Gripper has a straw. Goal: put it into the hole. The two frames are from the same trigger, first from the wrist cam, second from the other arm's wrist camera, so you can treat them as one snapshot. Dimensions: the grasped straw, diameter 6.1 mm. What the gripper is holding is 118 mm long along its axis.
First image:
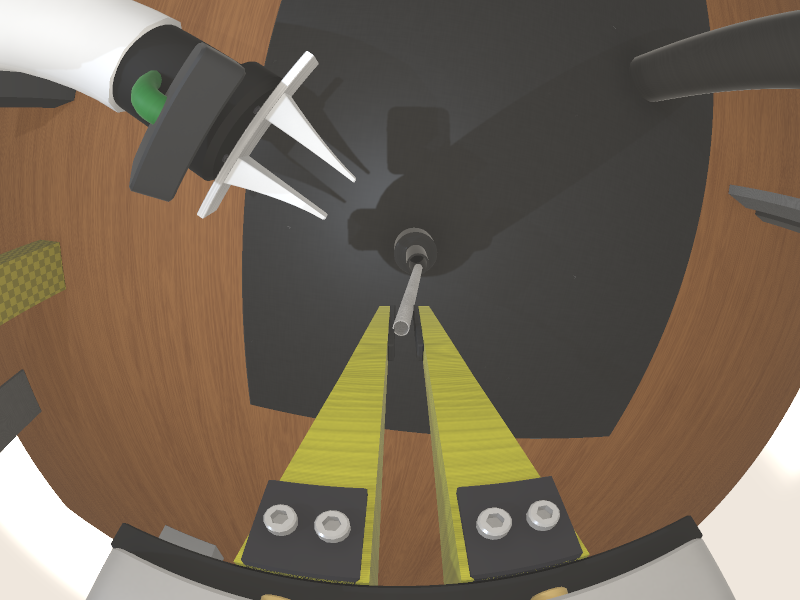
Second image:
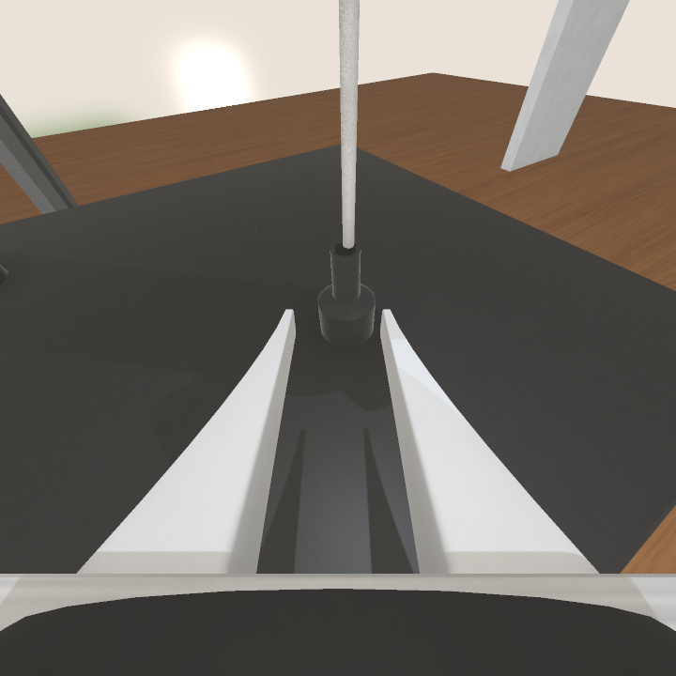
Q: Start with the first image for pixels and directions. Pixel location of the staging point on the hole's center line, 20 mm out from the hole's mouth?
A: (419, 271)
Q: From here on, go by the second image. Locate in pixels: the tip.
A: (348, 244)
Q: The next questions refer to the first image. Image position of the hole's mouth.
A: (418, 264)
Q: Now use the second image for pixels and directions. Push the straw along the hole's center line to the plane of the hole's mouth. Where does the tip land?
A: (348, 247)
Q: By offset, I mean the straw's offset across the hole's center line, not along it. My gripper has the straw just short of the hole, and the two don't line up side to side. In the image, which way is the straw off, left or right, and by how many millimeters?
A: Right, 1.7 mm
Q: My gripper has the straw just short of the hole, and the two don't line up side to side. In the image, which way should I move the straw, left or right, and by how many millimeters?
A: Left, 1.7 mm
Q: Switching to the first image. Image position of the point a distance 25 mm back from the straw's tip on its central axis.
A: (416, 275)
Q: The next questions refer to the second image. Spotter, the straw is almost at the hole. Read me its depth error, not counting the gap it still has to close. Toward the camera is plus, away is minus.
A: -1.5 mm
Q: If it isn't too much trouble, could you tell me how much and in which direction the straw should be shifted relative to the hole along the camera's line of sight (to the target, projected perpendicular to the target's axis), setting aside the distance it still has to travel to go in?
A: 1.5 mm toward the camera
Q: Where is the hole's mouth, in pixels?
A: (345, 248)
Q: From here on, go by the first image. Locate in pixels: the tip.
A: (418, 267)
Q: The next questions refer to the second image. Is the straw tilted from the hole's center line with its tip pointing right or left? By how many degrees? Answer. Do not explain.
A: 1° left
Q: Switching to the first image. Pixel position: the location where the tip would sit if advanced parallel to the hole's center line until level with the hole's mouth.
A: (418, 267)
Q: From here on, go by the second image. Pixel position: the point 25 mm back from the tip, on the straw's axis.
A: (348, 200)
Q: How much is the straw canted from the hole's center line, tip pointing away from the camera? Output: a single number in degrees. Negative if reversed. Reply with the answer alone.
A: 8
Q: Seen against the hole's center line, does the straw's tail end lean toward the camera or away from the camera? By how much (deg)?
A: 8° toward
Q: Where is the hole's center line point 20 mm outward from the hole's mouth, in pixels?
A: (344, 211)
